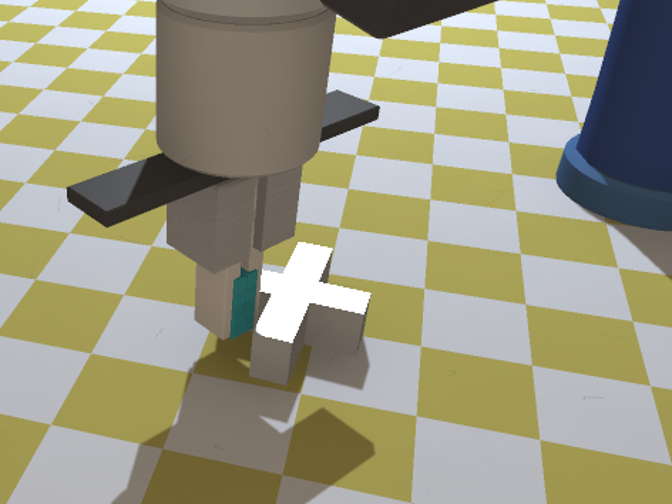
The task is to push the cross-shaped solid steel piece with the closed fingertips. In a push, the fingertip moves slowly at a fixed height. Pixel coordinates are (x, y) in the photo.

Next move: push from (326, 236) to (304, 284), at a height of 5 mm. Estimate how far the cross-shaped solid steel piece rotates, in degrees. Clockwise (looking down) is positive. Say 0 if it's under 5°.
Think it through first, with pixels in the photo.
In the photo, it goes mostly down.
The center of mass is at (293, 309). Projected to the push's height, it's at (291, 320).
The push's line passes through the center of mass.
Pushing down, through the center of mass, slides it with almost no turn.
Answer: 0
